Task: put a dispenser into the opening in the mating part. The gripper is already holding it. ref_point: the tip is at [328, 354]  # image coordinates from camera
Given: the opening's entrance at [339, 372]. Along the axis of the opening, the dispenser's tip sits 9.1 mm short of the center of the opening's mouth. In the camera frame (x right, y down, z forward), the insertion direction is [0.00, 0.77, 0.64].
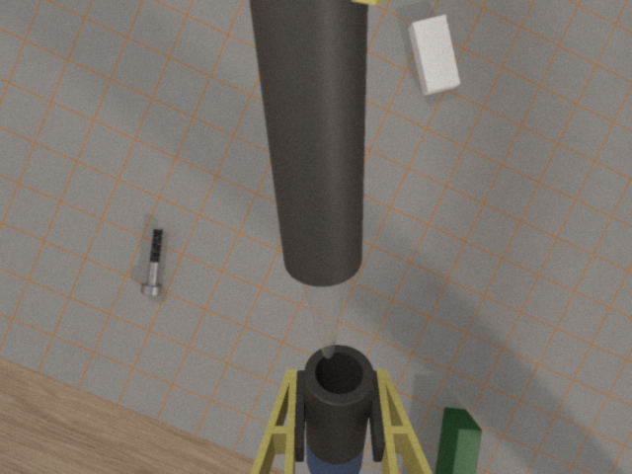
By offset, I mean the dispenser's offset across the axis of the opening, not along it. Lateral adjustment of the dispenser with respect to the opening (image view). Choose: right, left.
Right

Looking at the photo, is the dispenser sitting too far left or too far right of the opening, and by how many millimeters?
Too far left, 2.8 mm

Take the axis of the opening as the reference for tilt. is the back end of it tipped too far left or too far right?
left

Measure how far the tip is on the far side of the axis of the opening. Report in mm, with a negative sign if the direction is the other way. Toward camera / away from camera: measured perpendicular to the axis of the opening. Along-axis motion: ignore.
-1.4

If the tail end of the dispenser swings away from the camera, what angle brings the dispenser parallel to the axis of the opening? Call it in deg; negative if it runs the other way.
1
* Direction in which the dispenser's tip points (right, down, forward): [0.05, 0.75, 0.66]
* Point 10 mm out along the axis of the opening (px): [340, 347]
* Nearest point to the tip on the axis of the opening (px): [340, 350]
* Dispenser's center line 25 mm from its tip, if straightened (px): [330, 278]
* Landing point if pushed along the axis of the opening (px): [327, 376]
